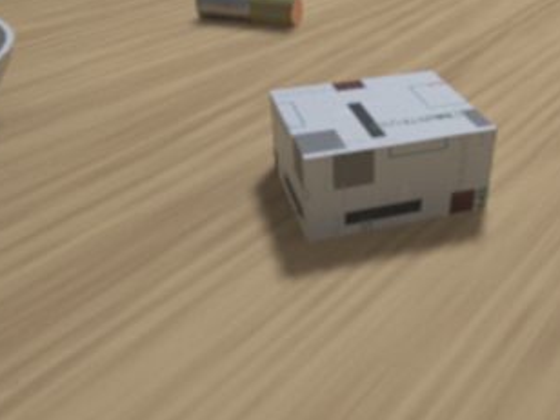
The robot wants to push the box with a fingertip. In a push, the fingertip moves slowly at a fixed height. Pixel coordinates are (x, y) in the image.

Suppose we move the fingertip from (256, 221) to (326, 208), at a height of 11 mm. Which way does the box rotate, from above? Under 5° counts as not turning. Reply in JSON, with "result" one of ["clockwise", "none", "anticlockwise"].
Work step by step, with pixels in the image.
In the image, it goes mostly right.
The center of mass is at (375, 148). Projected to the push's height, it's at (375, 160).
The push's line passes below the center of mass.
Pushing right, below the center of mass, turns it counterclockwise.
Answer: {"result": "anticlockwise"}
